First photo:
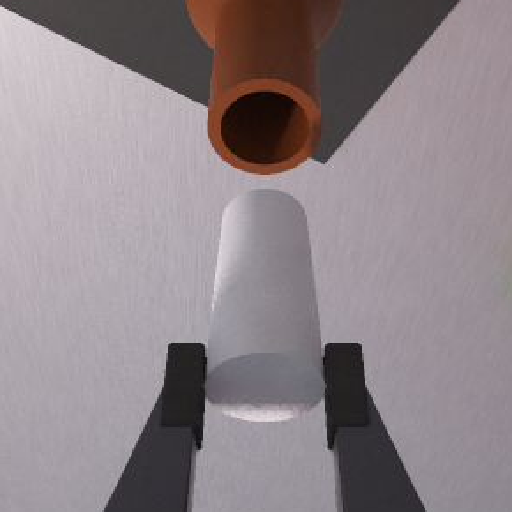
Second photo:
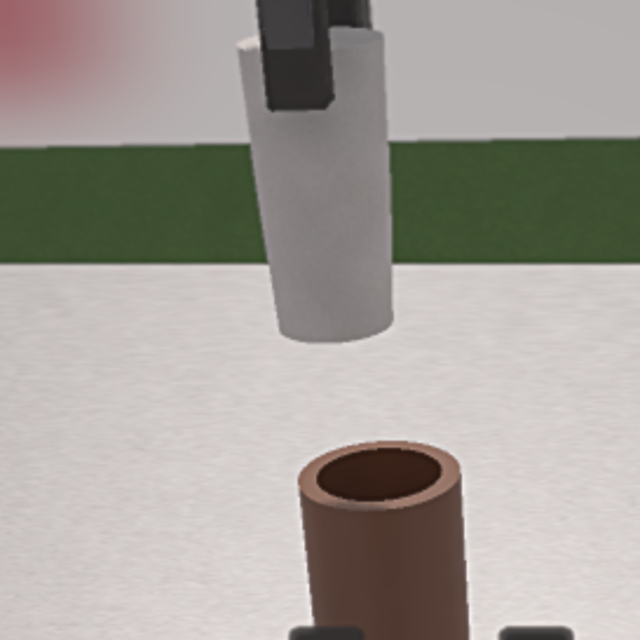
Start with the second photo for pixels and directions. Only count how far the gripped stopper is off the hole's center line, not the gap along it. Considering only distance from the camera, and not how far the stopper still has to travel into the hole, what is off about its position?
It is too far from the camera
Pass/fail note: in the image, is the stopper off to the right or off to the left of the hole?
Off to the left
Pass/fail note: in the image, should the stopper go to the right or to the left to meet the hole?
To the right
